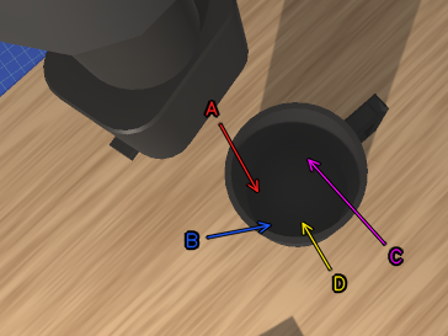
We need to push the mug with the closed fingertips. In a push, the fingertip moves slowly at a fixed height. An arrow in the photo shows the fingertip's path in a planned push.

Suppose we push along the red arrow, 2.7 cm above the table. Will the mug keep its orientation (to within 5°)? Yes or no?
No
